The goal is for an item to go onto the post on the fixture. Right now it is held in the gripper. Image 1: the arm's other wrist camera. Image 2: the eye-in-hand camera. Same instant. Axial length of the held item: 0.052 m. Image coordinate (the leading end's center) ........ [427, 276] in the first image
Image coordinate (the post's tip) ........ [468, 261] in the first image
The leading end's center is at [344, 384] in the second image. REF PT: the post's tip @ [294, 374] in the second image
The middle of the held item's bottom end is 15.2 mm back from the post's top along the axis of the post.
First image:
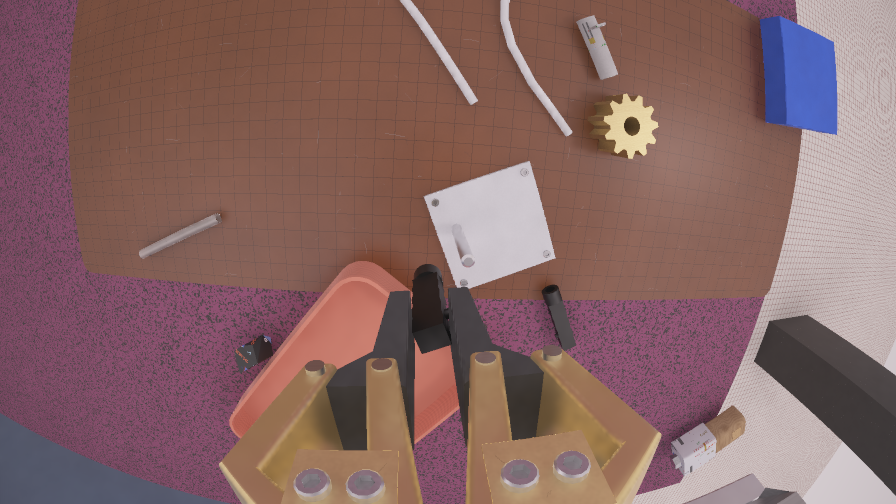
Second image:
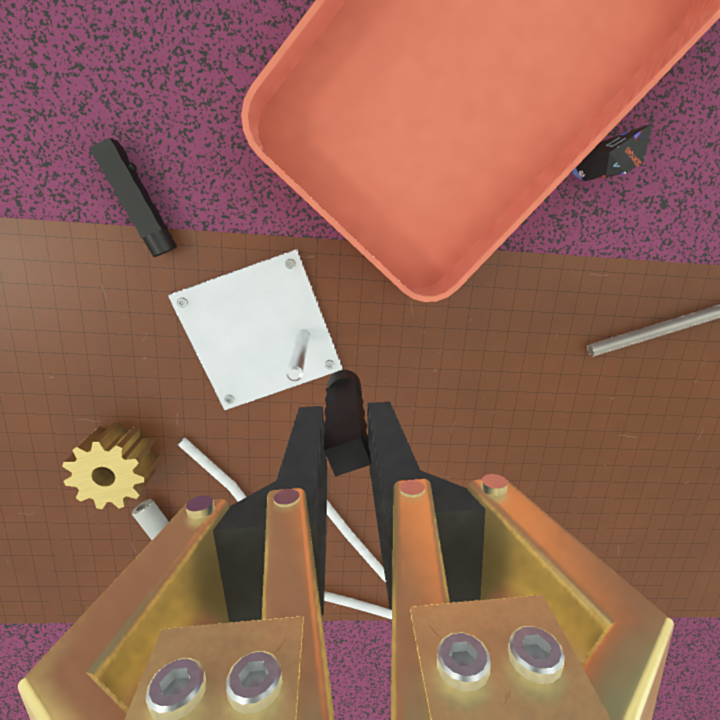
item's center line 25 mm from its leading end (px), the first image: [429, 302]
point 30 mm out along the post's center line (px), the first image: [477, 287]
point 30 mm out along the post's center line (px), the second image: [286, 405]
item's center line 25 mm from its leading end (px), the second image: [345, 413]
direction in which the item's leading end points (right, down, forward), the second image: [-0.07, -0.31, 0.95]
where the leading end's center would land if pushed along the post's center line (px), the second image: [343, 371]
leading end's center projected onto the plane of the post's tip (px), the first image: [427, 264]

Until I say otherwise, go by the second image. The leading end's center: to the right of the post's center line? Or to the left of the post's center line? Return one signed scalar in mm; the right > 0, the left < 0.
19

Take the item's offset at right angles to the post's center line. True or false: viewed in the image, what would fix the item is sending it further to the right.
False
